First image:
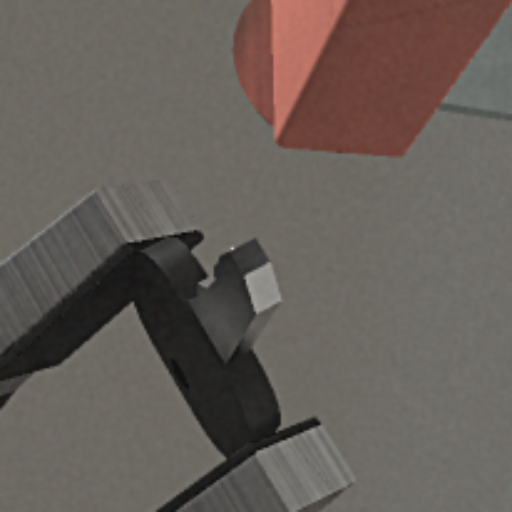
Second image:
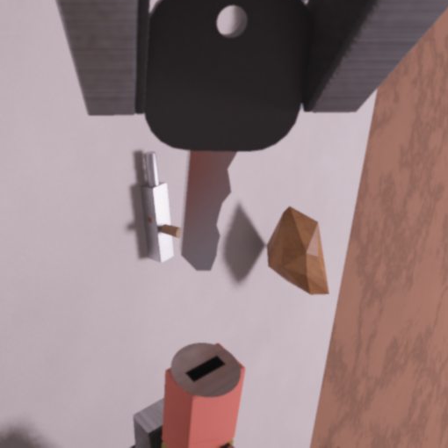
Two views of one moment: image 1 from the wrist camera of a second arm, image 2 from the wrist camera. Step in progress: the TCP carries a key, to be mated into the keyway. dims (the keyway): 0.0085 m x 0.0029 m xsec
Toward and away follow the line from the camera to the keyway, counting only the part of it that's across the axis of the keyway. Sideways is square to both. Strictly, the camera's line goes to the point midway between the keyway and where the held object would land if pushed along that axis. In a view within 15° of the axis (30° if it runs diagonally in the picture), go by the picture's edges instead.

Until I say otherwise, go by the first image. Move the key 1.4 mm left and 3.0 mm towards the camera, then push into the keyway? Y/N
No. That move goes the wrong way. Tilt the key's back end 5.4° towards the camera, pivoting on its tip. Turn it 31.1° counterclockwise, as seen from its back end. Move the key 1.4 mm left and 3.0 mm away from the camera. Then slide it straight in.

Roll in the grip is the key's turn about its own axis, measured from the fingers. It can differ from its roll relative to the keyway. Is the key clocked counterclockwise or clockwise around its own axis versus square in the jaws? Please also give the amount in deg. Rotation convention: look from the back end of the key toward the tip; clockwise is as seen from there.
0.0°

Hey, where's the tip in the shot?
[249, 256]

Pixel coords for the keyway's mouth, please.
[336, 59]

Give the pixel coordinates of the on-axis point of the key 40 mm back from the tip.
[193, 366]

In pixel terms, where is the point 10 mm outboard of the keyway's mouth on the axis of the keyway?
[300, 126]

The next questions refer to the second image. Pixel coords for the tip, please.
[202, 266]

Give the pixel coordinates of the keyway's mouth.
[205, 368]

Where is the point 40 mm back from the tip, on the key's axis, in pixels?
[229, 19]

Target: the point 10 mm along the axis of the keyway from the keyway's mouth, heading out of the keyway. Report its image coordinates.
[209, 332]

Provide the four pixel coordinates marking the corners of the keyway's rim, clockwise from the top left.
[184, 372], [216, 355], [226, 364], [193, 382]

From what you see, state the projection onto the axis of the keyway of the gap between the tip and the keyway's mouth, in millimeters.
27.6 mm

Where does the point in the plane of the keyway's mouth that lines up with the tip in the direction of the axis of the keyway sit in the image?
[193, 376]

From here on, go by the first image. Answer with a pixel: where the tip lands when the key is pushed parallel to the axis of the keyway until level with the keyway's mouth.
[336, 102]
